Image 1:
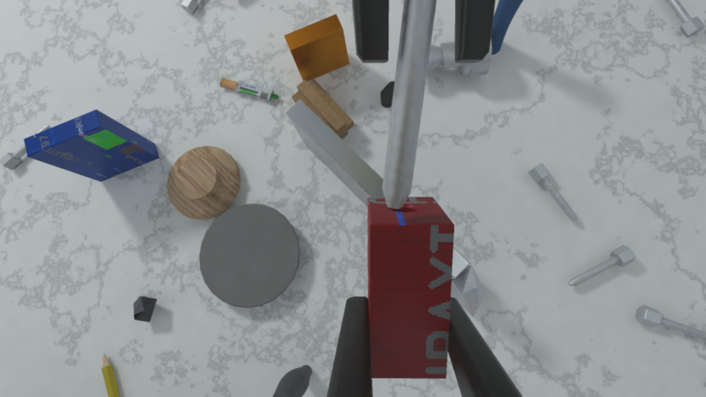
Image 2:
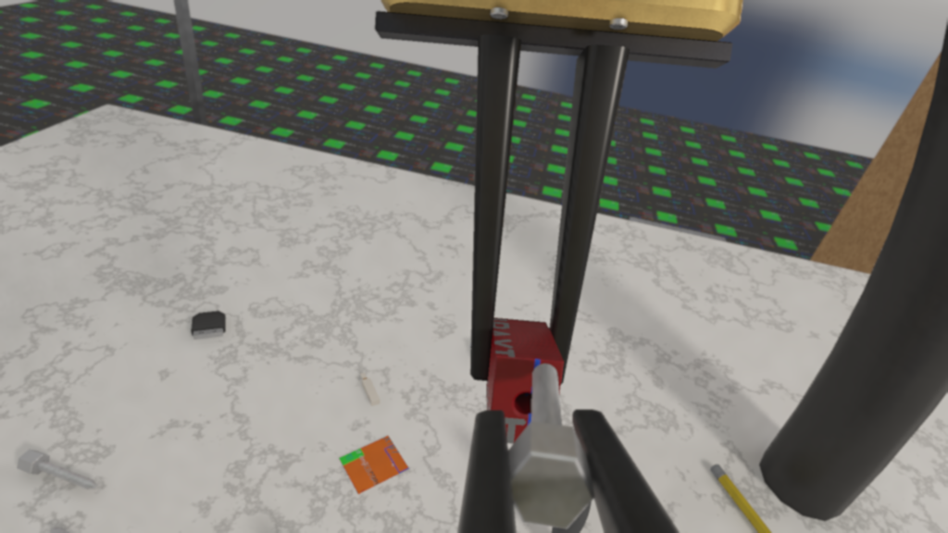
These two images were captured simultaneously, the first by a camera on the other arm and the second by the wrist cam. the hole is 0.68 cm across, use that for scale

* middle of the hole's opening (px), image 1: [404, 207]
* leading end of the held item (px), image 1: [394, 206]
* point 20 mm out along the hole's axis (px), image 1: [405, 129]
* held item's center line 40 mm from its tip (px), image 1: [418, 18]
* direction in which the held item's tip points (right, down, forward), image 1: [-0.10, 0.97, 0.23]
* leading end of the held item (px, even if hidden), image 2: [544, 370]
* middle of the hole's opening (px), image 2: [526, 404]
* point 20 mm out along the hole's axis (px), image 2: [533, 439]
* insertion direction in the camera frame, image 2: [0.01, -0.17, 0.98]
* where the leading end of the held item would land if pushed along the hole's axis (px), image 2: [543, 365]
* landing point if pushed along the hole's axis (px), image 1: [394, 221]
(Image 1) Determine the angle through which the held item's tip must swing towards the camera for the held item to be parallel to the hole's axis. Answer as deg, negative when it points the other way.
-1
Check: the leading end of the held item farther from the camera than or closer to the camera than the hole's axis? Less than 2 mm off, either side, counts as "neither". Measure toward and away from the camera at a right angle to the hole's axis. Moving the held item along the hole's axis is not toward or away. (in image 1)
closer
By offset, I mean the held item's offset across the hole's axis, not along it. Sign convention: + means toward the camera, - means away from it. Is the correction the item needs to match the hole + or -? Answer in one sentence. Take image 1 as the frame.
The correction is -.
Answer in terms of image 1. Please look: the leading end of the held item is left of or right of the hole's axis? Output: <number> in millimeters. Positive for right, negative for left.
-2
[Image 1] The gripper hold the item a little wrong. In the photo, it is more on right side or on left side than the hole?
Left side
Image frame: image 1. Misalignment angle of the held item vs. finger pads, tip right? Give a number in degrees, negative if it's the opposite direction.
-6
